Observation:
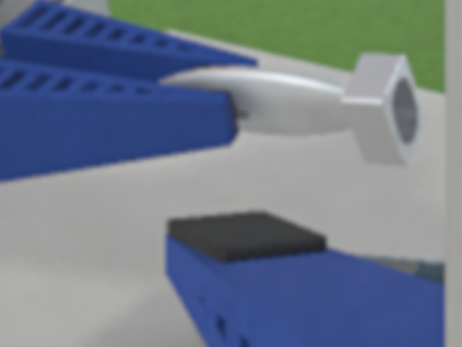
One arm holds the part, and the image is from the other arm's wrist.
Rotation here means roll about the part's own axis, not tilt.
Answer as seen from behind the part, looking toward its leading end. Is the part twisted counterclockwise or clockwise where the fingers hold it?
Clockwise
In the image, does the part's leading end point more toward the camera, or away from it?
Toward
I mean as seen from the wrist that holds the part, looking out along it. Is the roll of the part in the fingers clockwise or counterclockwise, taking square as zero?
Clockwise
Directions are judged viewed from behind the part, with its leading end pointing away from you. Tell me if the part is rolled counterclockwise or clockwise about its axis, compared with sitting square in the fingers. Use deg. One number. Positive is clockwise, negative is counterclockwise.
14.5
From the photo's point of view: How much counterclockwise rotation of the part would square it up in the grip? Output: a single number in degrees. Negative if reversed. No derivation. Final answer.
-14.5
